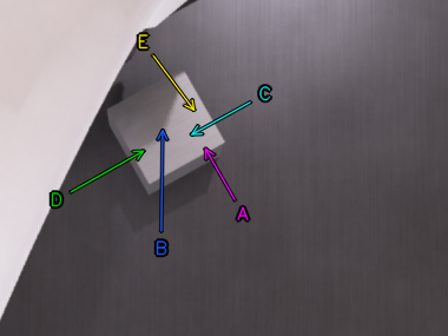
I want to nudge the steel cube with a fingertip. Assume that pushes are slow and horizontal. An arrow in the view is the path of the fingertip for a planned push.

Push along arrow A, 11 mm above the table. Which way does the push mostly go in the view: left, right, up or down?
up

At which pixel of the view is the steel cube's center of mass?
(165, 133)

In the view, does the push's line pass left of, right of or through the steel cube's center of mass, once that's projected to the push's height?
Right of it

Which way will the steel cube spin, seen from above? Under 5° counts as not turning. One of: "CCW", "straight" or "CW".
CCW
